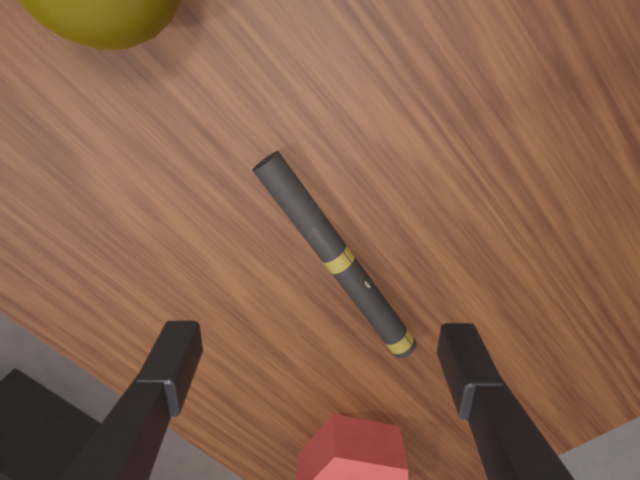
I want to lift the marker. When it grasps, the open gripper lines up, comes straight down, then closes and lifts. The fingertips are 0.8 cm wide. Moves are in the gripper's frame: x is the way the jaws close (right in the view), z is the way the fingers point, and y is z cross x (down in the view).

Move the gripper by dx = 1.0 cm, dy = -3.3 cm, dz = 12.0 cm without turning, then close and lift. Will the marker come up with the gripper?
No.

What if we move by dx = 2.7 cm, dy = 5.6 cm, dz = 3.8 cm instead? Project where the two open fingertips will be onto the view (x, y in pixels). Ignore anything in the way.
(307, 386) and (464, 388)

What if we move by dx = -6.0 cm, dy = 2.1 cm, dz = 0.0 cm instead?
(1, 393) and (219, 395)

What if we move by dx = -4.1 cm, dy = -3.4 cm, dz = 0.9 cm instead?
(31, 203) and (281, 206)

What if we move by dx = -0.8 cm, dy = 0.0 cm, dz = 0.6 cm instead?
(176, 322) and (402, 324)
